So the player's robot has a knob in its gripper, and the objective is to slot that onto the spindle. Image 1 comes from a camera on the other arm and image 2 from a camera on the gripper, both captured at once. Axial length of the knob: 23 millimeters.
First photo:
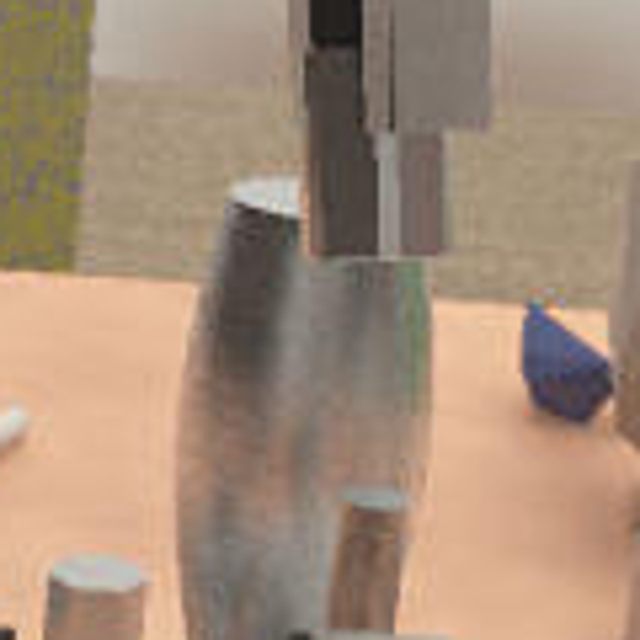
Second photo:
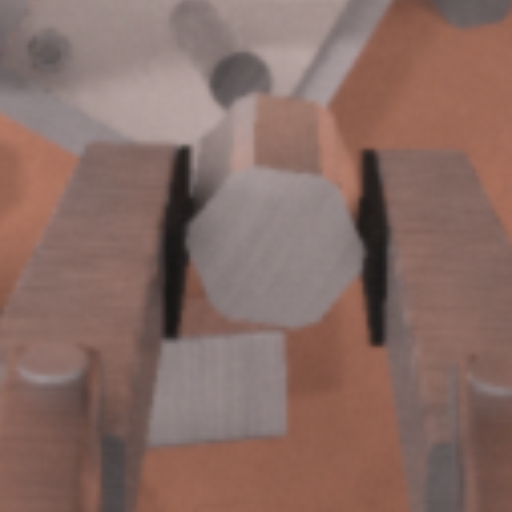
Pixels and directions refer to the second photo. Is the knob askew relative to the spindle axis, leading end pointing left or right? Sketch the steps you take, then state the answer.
Leading end at (275, 163)
20 mm back along its center line: (275, 237)
If it were straight, that would be at (315, 220)
The difference has a component of 38.9 px left
At about 10.3 px/mm, that's 38.9 / 10.3 = 3.8 mm
Its back end leans asin(3.8 / 20) = 11° that way, so its leading end points right
Answer: Right
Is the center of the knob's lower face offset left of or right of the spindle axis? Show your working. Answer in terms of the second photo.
Leading end at (275, 163), spindle at (241, 83)
Gap along the axis ≈ 27.6 mm
Pushed straight on, it lands at (234, 104)
Its miss has a component of 7.2 px left
Scale that way ≈ 7.85 px/mm
Offset = 7.2 / 7.85 = 0.9 mm
Answer: Left
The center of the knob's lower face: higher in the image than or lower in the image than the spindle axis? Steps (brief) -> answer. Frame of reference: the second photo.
Leading end at (275, 163), spindle at (241, 83)
Gap along the axis ≈ 27.6 mm
Pushed straight on, it lands at (234, 104)
Its miss has a component of 21.1 px down in the image
Scale that way ≈ 7.78 px/mm
Offset = 21.1 / 7.78 = 2.7 mm
Answer: Lower
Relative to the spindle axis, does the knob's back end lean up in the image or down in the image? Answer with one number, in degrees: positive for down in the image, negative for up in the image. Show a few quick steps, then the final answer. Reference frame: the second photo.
Leading end at (275, 163)
20 mm back along its center line: (275, 237)
If it were straight, that would be at (315, 220)
The difference has a component of 16.5 px down in the image
At about 10.14 px/mm, that's 16.5 / 10.14 = 1.6 mm
Its back end leans asin(1.6 / 20) = 5° that way, so its leading end points up in the image
Answer: +5
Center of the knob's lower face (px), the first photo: (376, 256)
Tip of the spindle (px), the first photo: (375, 496)
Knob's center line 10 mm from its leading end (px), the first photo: (374, 164)
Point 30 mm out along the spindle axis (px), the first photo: (405, 237)
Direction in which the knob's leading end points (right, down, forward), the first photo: [0.04, 0.99, 0.10]
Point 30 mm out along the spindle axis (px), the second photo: (288, 144)
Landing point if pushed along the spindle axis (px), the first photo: (349, 493)
